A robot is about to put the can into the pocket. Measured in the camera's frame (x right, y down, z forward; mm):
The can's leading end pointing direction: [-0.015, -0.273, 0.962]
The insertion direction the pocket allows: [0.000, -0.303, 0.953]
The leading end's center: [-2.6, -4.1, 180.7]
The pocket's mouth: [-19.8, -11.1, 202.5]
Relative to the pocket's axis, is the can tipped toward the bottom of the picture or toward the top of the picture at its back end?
Up

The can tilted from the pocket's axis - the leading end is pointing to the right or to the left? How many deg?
Left, 1°

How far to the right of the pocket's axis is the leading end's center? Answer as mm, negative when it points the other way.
17
